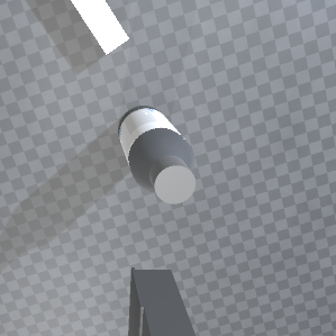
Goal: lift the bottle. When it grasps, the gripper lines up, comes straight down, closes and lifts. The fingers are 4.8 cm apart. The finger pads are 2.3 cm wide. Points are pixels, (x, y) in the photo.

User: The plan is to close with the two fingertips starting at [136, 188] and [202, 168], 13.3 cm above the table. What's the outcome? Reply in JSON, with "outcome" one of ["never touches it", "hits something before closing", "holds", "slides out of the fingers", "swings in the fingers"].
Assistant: {"outcome": "holds"}
